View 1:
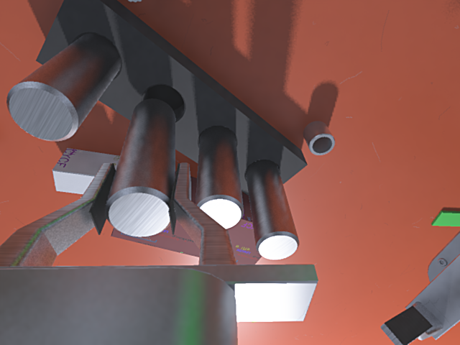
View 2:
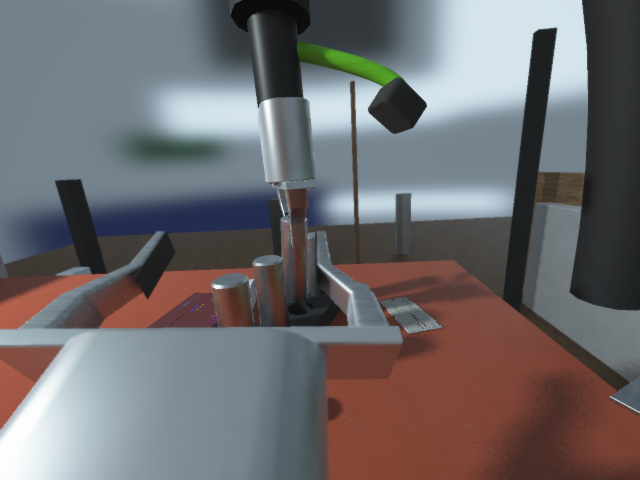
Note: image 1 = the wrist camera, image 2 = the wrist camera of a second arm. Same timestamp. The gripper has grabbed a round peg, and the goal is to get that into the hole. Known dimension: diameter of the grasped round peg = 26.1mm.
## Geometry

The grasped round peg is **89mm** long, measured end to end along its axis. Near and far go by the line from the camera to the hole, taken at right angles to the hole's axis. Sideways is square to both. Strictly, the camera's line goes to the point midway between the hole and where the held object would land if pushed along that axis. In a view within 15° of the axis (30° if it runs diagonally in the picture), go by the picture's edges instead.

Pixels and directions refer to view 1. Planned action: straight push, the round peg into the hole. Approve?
Not yet. Tilt the round peg's rear end 4.1 deg left and 5.1 deg to the far side, pivoting on its tip. Shift the round peg 3.0 mm right and 5.2 mm to the near side. Then push it straight in.
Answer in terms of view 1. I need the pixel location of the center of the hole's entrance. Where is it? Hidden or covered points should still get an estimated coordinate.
[163, 105]
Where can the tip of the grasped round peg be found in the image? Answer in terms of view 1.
[154, 117]
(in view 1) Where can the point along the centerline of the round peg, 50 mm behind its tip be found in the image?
[148, 160]
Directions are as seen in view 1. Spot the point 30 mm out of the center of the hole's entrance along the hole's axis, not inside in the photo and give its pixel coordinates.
[156, 128]
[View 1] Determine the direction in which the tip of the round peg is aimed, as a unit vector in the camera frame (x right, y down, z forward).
[-0.15, -0.57, 0.81]
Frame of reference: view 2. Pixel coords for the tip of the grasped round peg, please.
[295, 298]
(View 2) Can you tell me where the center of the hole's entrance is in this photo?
[300, 307]
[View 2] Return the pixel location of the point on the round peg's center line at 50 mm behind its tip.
[294, 255]
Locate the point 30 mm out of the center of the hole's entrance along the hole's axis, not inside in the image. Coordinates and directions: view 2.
[297, 282]
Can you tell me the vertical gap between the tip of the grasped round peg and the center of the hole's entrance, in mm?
10.1 mm
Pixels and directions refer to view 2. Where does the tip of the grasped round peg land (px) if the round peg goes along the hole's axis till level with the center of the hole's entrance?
[296, 306]
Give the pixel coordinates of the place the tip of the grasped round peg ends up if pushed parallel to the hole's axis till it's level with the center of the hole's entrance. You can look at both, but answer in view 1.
[156, 110]
